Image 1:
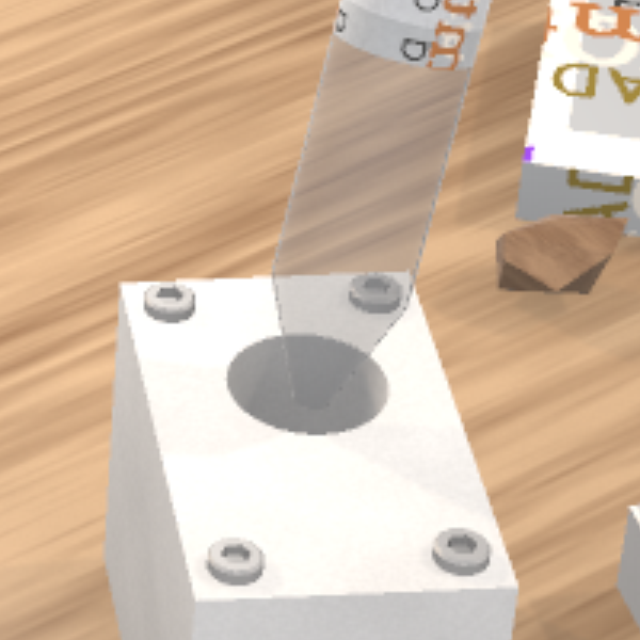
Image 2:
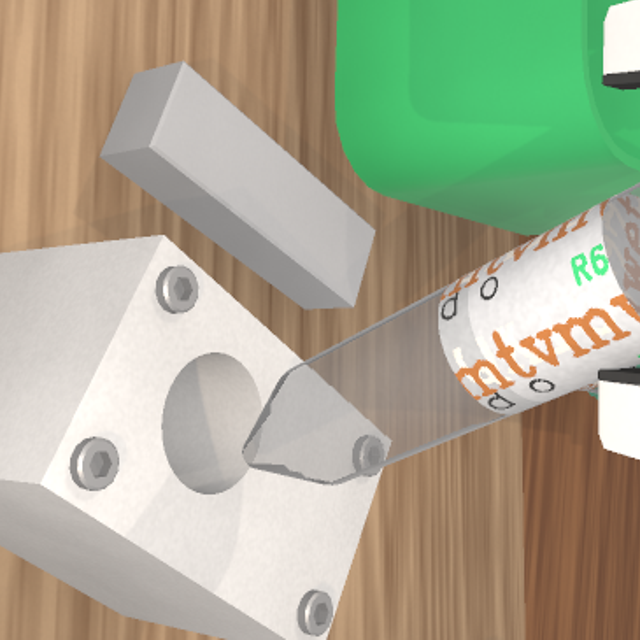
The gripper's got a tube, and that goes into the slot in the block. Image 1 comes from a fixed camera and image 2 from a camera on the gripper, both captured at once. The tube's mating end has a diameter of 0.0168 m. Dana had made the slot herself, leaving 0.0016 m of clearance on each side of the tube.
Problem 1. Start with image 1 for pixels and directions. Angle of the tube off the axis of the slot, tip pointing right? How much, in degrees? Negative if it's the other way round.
-8
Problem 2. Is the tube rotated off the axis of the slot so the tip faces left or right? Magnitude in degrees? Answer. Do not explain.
8 degrees left
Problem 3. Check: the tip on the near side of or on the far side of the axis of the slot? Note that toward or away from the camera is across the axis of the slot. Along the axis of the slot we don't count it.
near side
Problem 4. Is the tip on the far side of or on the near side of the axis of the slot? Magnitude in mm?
7.0 mm to the near side
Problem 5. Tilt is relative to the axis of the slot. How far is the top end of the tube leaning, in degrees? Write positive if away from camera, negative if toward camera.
+19°
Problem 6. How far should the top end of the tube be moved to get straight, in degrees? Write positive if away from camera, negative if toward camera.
-19°
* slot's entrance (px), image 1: (307, 383)
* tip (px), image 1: (309, 402)
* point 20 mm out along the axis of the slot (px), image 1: (320, 254)
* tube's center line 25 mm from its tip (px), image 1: (359, 212)
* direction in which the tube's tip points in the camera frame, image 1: [-0.19, 0.94, 0.30]
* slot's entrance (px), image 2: (214, 422)
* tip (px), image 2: (254, 454)
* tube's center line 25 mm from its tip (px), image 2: (368, 400)
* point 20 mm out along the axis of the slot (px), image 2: (321, 428)
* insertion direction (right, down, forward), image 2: [-0.76, 0.08, 0.64]
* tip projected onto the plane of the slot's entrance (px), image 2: (240, 453)
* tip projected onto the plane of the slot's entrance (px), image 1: (307, 419)
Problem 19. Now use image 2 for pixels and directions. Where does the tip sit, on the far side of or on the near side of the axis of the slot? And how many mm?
5.8 mm to the far side
